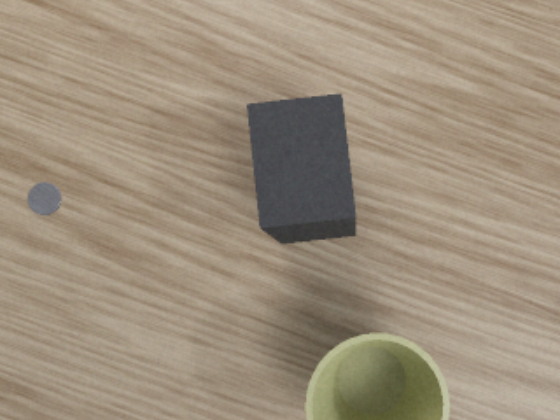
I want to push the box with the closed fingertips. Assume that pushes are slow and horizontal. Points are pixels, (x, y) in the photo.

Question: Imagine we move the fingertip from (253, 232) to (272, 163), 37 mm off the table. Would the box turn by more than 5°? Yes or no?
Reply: Yes
